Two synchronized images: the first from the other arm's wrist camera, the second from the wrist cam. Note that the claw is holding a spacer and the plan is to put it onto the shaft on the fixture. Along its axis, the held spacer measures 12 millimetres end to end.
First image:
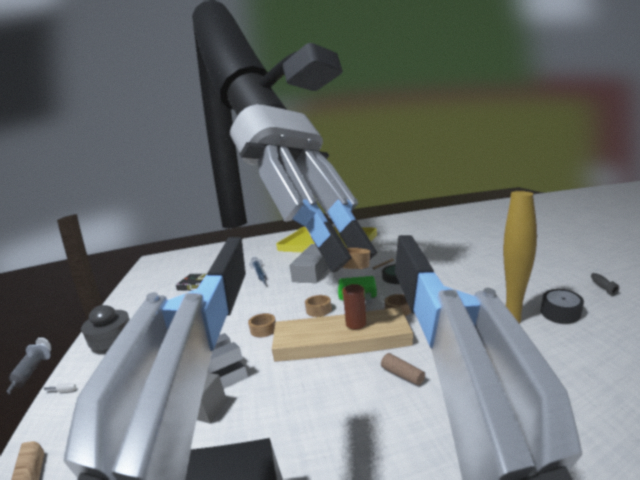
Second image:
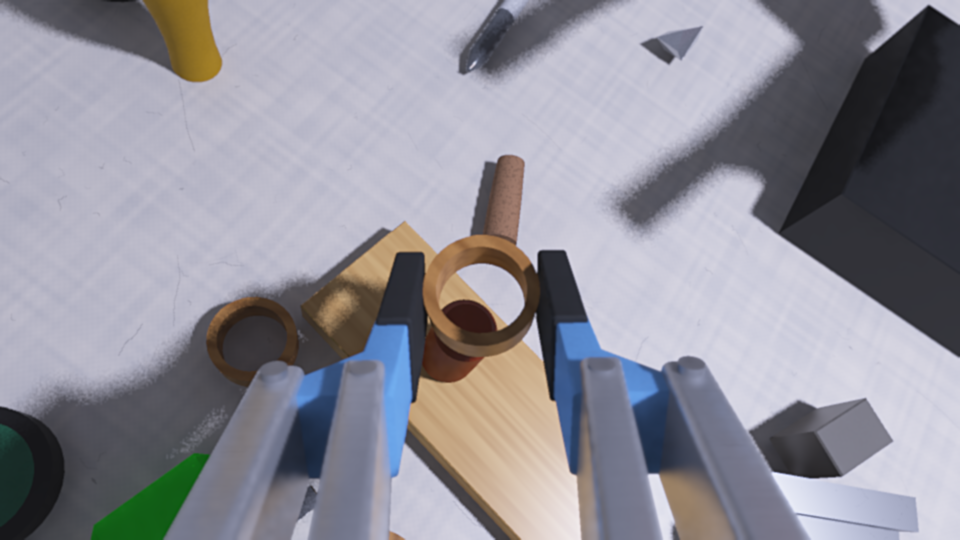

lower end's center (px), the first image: (352, 265)
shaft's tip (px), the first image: (353, 287)
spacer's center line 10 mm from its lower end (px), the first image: (352, 253)
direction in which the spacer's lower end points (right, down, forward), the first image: [-0.03, 0.99, 0.16]
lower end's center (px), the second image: (481, 303)
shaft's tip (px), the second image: (467, 328)
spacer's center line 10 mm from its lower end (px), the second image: (481, 291)
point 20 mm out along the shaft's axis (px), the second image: (481, 308)
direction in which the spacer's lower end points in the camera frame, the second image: [0.01, 0.34, 0.94]
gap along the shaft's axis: 20.2 mm
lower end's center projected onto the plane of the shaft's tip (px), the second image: (467, 324)
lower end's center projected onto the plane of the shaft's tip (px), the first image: (354, 287)
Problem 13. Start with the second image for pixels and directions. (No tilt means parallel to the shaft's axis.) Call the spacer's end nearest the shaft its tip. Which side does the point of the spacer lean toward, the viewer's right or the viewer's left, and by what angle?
The viewer's right, 12°
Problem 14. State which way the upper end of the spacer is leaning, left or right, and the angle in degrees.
Left, 12 degrees
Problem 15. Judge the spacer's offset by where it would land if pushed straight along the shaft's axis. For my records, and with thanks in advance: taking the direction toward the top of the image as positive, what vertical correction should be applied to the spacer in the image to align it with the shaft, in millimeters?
-1.2 mm
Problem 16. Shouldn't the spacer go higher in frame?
No
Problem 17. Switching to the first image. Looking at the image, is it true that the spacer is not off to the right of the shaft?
No
